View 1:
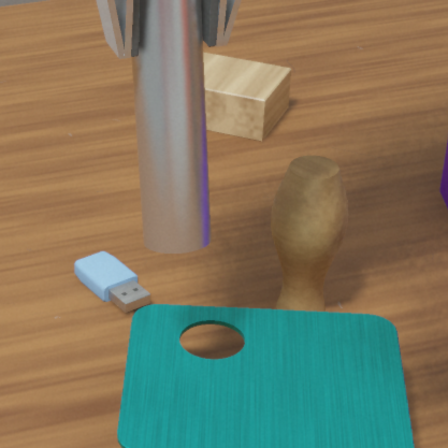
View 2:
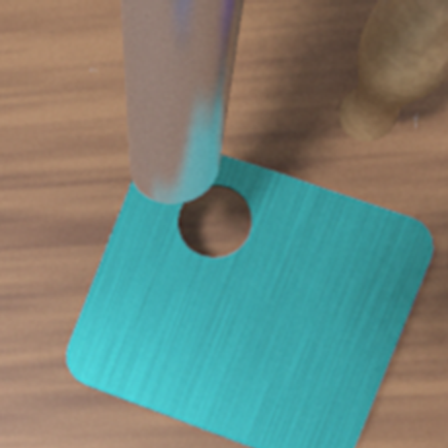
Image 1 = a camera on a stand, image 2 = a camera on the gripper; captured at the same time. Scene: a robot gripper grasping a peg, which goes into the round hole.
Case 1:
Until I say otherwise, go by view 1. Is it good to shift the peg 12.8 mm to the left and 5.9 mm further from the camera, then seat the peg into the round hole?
Not yet. That move goes the wrong way. Tilt the peg's back end 4.6 deg to the right and 10.0 deg nearer to the camera, pivoting on its tip. Shift the peg 12.8 mm to the right and 5.9 mm further from the camera. Then push it straight in.
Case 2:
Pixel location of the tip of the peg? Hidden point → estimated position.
(177, 240)
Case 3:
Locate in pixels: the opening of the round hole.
(212, 339)
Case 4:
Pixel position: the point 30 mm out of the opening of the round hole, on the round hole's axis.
(215, 266)
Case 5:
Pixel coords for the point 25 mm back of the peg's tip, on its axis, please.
(173, 166)
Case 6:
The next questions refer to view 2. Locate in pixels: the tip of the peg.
(174, 163)
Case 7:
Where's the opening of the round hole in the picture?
(214, 221)
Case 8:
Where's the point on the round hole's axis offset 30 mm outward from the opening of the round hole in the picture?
(226, 179)
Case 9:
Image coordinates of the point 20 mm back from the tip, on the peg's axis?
(176, 105)
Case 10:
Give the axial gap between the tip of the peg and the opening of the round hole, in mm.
43.2
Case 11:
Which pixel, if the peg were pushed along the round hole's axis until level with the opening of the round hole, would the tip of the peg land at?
(167, 226)
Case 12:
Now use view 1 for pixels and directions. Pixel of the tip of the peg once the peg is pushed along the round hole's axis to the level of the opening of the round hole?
(174, 348)
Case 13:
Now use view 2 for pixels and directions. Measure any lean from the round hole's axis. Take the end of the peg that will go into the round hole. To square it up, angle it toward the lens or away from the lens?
Away from the lens
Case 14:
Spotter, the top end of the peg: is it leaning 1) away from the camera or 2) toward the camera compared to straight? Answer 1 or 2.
1
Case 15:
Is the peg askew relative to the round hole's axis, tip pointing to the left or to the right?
right
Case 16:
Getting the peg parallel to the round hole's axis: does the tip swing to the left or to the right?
left
